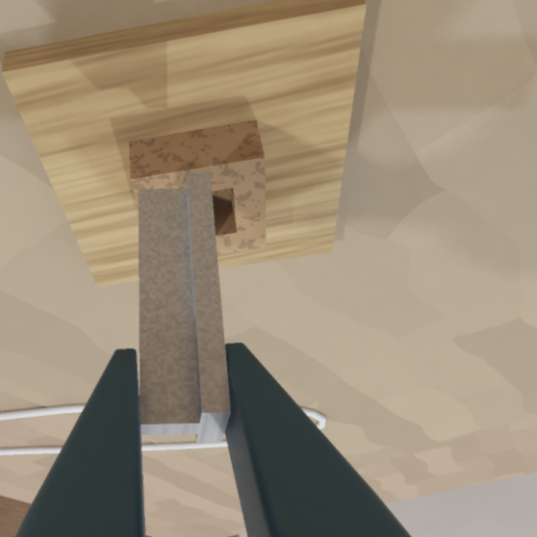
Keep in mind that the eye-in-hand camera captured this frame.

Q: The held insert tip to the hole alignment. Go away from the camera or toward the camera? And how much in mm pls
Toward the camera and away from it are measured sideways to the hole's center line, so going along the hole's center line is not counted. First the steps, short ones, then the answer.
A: Tip at [173, 197], hole at [203, 216]
Gap along the axis ≈ 10.0 mm
Pushed straight in, it lands at [169, 162]
Its miss has a component of 57.5 px toward the camera
Scale that way ≈ 3.51 px/mm
Offset = 57.5 / 3.51 = 16.4 mm
So: away, 16.4 mm
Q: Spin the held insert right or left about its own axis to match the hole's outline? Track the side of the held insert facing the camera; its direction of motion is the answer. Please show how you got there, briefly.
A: Across its tip, its midline runs from [138, 198] to [207, 197]
Matched to the hole, that would run from [139, 202] to [207, 193]
So it's rolled about 10° right
So: left
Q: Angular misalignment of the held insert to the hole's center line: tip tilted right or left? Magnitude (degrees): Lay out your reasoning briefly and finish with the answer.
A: Tip at [173, 197]
30 mm back along its center line: [178, 332]
If it were straight, that would be at [184, 326]
The difference has a component of 6.8 px left
At about 5.95 px/mm, that's 6.8 / 5.95 = 1.1 mm
Its back end leans asin(1.1 / 30) = 2° that way, so its tip points right
So: right, 2°
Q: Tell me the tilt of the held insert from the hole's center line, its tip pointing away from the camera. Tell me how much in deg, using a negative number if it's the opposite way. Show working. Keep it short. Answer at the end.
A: Tip at [173, 197]
30 mm back along its center line: [178, 332]
If it were straight, that would be at [184, 326]
The difference has a component of 5.5 px away from the camera
At about 3.25 px/mm, that's 5.5 / 3.25 = 1.7 mm
Its back end leans asin(1.7 / 30) = 3° that way, so its tip points toward the camera
So: -3
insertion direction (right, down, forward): [-0.07, -0.86, 0.51]
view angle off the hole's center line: 46°
